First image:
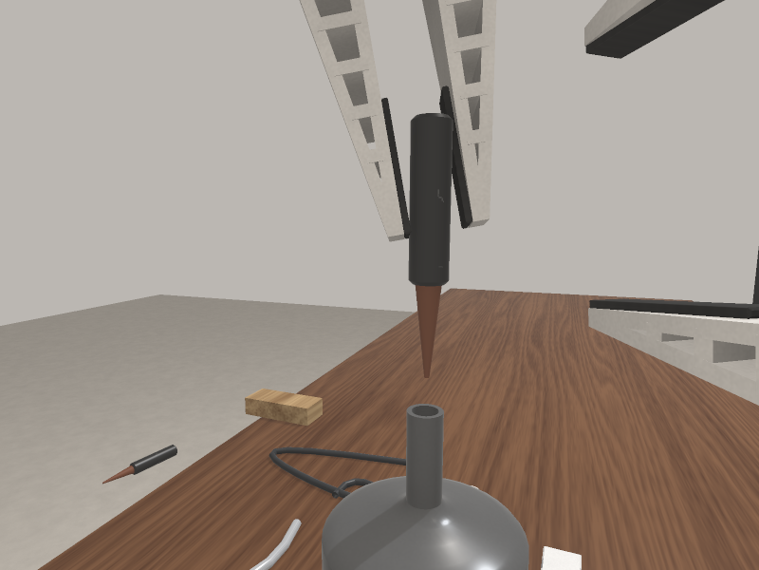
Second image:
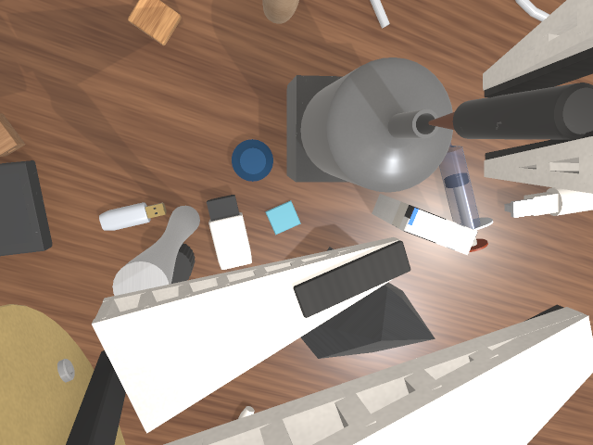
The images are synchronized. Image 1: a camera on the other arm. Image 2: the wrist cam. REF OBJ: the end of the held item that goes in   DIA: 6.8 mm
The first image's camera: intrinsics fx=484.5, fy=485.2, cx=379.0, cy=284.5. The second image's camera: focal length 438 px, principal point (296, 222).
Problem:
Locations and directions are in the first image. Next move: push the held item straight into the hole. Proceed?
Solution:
Not yet. Shift the held item 3.0 mm farther from the camera. Then push it straight in.
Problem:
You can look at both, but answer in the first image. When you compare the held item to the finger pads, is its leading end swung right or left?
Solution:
left
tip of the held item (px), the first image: (426, 377)
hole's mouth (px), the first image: (425, 410)
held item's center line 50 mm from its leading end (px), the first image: (430, 181)
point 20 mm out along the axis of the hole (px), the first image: (426, 338)
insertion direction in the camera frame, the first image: [0.00, 0.99, 0.14]
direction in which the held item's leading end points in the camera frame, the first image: [0.00, 0.99, 0.14]
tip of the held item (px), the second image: (430, 122)
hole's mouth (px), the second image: (425, 123)
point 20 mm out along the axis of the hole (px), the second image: (453, 121)
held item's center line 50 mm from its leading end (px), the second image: (529, 115)
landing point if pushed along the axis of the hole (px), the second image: (417, 124)
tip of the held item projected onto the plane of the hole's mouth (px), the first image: (426, 415)
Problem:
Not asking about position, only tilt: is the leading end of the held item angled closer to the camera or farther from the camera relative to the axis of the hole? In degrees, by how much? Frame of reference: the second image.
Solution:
0 degrees
